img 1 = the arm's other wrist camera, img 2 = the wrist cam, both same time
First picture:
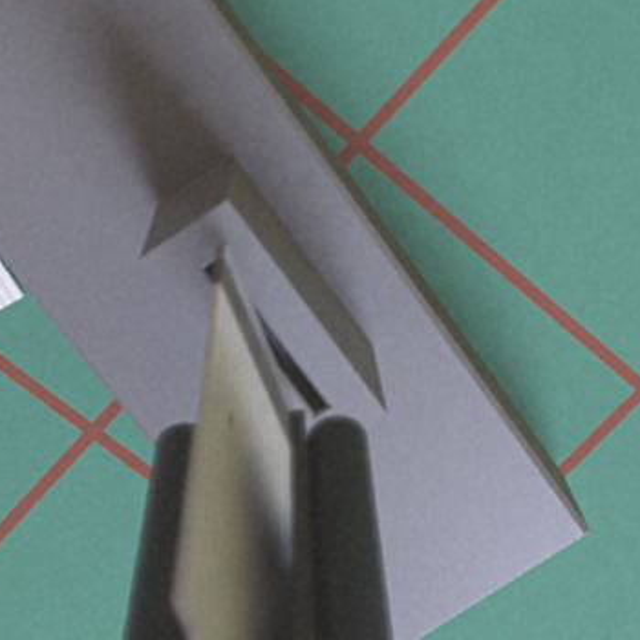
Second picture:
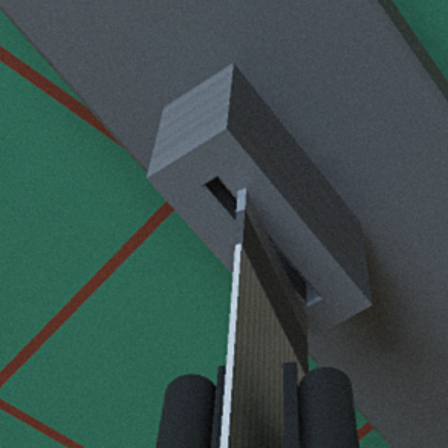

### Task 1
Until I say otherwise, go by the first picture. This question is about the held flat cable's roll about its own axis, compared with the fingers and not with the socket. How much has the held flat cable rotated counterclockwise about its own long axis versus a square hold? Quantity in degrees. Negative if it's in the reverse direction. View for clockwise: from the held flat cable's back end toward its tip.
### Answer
19

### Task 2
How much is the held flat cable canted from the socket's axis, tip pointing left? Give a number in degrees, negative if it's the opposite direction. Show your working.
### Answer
Tip at (255, 325)
30 mm back along its center line: (251, 505)
If it were straight, that would be at (251, 505)
The difference has a component of 0.0 px right
At about 13.98 px/mm, that's 0.0 / 13.98 = 0.0 mm
Its back end leans asin(0.0 / 30) = 0° that way
Answer: 0

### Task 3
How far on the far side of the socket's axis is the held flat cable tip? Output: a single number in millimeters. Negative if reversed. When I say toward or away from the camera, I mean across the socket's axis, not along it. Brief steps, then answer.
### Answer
The first picture: tip at (255, 325), socket at (266, 339)
The second picture: tip at (273, 256), socket at (263, 244)
Let g be the gap along the axis, d the offset away from the first picture's camera, and s the offset to the right in the first picture
s ≈ -1.1 mm
In the first picture it looks -1.3 mm out along the axis: 0.43 g + 0.9 d + 0.01 s = -1.3
In the second picture it looks 1.3 mm out along the axis: 0.58 g - 0.81 d + 0.01 s = 1.3
Solving: g = 0.2 mm, d = -1.5 mm
Answer: -1.5

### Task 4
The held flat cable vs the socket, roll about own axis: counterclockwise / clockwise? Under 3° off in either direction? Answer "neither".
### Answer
Clockwise

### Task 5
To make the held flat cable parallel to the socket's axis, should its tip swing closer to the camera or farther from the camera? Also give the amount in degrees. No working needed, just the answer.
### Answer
0°
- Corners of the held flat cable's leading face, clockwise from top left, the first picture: (216, 244), (225, 241), (293, 403), (284, 407)
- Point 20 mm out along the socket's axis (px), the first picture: (266, 447)
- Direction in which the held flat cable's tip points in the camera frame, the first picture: [-0.05, -0.21, 0.98]
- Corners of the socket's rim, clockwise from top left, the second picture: (204, 186), (217, 178), (319, 297), (306, 304)
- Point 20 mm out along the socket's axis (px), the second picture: (260, 373)
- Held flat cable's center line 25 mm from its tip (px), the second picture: (271, 428)
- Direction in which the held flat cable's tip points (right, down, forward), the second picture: [-0.03, -0.43, 0.90]
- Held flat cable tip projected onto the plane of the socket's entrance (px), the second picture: (273, 255)
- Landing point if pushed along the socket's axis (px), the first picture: (255, 325)
